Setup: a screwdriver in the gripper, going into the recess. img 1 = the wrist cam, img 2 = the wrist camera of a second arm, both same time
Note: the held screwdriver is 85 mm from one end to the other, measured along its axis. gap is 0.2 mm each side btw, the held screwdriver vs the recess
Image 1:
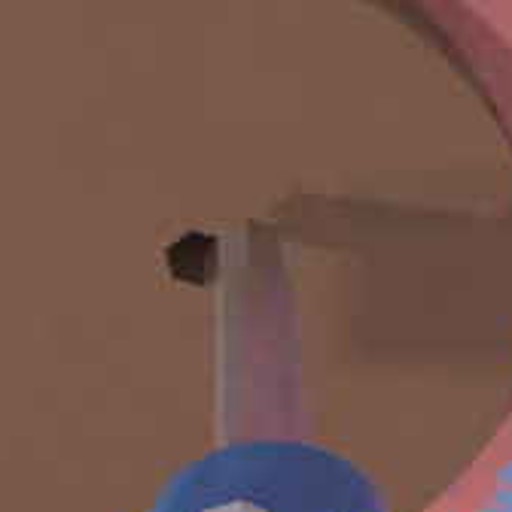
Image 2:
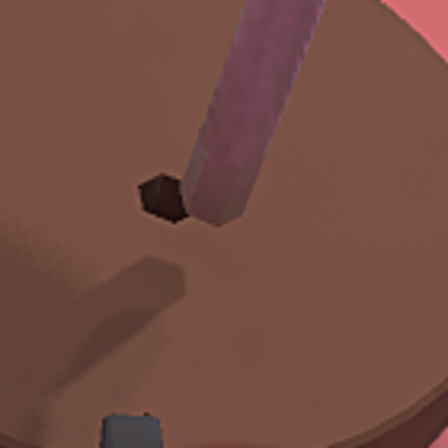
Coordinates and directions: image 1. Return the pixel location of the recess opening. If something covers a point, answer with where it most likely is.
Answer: (197, 259)
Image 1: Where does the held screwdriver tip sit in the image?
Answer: (252, 245)
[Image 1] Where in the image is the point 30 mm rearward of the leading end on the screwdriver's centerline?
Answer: (260, 419)
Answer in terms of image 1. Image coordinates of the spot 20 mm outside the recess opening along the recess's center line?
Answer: (202, 369)
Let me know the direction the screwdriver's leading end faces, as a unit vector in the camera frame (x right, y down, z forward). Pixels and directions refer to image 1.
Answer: [-0.02, -0.43, 0.90]
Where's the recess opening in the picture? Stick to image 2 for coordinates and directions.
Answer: (168, 198)
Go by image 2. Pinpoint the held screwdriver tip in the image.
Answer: (209, 204)
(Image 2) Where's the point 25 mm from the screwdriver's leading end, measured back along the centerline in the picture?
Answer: (272, 36)
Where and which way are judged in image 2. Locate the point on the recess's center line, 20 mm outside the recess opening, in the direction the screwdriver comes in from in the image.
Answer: (197, 70)
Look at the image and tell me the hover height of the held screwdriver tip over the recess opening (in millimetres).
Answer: 8.5 mm
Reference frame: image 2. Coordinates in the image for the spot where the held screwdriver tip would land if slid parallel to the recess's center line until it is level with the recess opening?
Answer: (197, 256)
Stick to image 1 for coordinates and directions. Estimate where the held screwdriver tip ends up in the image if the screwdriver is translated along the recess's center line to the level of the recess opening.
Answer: (247, 205)
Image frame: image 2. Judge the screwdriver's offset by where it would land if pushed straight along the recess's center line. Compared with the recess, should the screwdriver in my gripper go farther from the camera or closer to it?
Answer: It should go farther from the camera.
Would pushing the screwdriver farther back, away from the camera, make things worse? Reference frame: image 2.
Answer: No
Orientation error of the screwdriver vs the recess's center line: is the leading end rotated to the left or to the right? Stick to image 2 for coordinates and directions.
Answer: Left
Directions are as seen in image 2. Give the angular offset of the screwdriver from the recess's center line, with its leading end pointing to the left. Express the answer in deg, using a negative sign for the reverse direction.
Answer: 5
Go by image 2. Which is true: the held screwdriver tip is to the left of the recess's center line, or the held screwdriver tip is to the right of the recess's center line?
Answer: Right
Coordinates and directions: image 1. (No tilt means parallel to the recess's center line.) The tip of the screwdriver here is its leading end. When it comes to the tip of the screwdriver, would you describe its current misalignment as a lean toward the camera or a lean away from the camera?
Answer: Away
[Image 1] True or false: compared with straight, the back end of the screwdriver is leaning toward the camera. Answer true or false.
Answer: true
